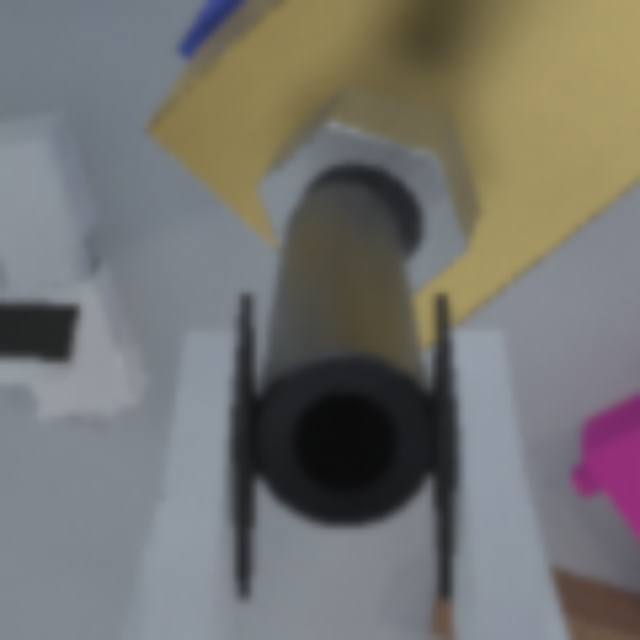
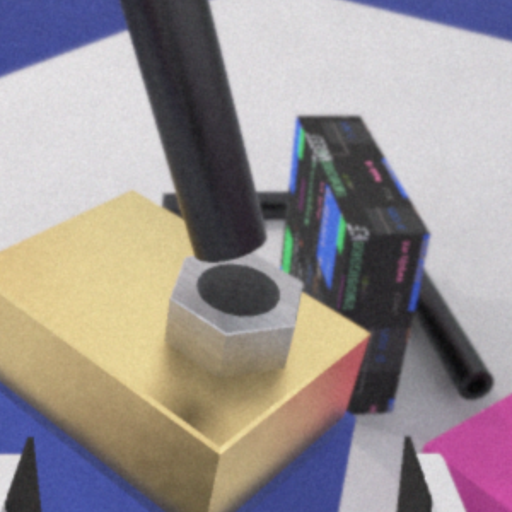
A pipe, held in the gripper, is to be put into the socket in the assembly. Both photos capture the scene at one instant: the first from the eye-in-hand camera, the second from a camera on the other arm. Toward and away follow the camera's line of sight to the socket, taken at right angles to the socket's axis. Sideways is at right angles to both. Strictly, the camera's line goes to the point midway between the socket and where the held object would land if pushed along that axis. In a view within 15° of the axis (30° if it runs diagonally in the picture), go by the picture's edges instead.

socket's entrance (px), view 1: (361, 220)
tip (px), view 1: (342, 240)
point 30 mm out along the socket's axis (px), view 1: (313, 331)
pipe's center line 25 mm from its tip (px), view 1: (342, 273)
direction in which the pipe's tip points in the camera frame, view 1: [-0.02, -0.10, 1.00]
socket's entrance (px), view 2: (238, 289)
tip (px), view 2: (230, 244)
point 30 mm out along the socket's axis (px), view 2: (260, 174)
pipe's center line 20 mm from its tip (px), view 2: (206, 158)
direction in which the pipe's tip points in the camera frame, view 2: [0.24, 0.84, 0.48]
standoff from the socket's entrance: 12 mm
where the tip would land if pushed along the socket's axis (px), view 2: (222, 288)
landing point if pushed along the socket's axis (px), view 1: (360, 198)
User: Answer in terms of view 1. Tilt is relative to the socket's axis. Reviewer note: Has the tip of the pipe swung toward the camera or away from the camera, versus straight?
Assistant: The tip has swung 25° away from the camera.
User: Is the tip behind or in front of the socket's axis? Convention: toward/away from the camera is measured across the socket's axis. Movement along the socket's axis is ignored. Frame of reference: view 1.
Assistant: in front
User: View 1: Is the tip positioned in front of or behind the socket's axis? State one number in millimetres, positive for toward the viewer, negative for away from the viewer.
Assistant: 3
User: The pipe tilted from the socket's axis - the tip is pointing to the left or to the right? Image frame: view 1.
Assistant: left
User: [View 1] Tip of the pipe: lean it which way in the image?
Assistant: Right
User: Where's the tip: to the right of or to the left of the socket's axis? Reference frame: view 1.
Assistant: left
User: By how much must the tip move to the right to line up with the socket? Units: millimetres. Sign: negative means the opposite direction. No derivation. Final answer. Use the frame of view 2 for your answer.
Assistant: 4
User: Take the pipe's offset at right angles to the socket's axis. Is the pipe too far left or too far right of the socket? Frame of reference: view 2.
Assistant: left
